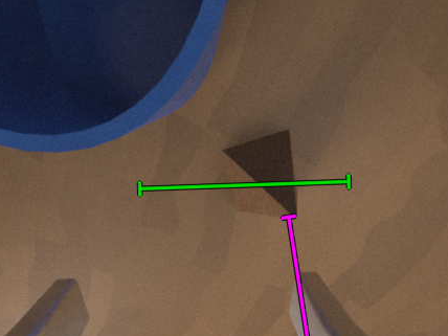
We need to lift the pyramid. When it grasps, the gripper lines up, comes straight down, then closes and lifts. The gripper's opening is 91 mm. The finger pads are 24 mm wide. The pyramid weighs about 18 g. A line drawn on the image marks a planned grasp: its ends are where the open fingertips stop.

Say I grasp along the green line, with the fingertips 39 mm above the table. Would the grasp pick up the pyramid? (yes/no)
yes
